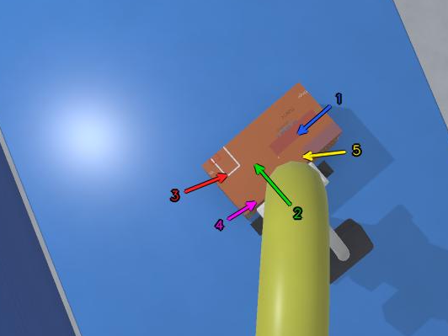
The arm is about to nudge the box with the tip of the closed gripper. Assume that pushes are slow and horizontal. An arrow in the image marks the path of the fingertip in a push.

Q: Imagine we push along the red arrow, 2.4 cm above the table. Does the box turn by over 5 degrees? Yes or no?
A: No
